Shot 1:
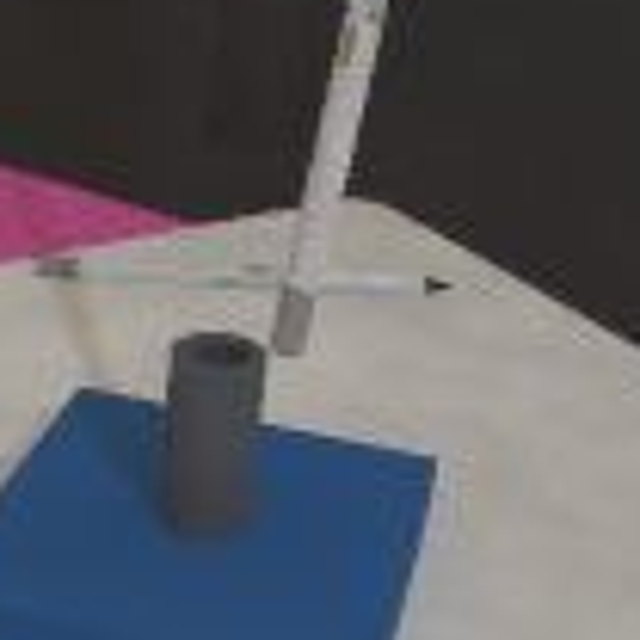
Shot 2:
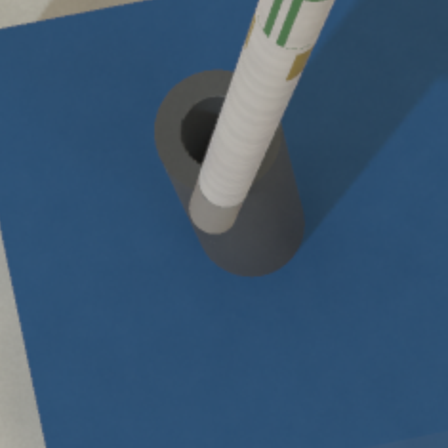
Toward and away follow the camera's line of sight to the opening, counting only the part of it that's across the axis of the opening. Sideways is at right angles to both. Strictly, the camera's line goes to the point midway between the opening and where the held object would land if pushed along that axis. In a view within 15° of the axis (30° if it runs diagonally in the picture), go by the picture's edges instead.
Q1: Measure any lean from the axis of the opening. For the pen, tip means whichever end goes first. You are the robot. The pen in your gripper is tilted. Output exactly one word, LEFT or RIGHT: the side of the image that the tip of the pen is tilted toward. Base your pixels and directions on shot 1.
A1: LEFT
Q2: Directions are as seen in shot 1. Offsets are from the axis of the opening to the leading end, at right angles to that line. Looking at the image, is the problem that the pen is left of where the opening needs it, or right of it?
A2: It's right of it.
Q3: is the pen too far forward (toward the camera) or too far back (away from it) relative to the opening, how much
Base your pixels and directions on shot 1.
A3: too far forward, 6 mm
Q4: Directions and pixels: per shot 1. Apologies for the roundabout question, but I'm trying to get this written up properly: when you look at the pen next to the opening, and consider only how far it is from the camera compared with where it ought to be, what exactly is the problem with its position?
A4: It's too close to the camera
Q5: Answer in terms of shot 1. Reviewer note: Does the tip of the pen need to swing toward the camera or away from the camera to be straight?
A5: The tip needs to swing 14° away from the camera.
